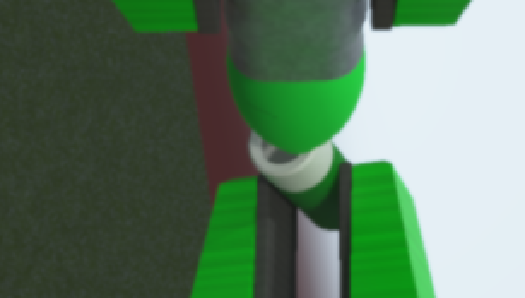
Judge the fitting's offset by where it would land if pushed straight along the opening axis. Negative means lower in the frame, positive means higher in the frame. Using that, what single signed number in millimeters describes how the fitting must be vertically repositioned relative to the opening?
+0.8 mm
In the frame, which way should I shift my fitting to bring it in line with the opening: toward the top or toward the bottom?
top
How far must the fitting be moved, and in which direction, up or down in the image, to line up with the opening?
0.8 mm up
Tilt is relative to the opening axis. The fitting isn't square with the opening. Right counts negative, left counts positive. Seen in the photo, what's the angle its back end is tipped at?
-18°
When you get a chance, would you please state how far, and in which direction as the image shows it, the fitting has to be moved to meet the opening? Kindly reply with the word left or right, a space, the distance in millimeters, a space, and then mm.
left 3.4 mm
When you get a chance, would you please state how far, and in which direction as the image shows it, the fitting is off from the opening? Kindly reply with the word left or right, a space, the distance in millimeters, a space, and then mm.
right 3.4 mm
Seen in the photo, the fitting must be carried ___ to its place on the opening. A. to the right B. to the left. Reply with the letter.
B
